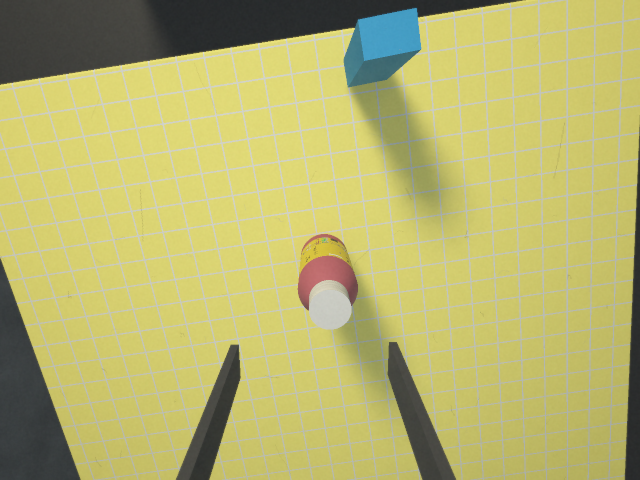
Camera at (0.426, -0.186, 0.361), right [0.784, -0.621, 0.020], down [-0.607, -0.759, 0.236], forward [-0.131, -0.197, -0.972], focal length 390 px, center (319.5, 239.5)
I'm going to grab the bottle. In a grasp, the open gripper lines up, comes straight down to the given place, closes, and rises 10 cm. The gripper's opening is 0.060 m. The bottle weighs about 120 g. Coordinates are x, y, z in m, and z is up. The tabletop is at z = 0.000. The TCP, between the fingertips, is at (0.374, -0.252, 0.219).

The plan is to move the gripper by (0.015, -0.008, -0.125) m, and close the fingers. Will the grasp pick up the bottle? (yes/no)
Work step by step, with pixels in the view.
Open fingertips: (294, 263) and (378, 262)
Their height above the table: 0.094 m
Way in: clear.
The fingers overlap it by 0.007 m from their tips.
They meet a corner or a slope.
That's too steep for friction to hold.
Answer: no
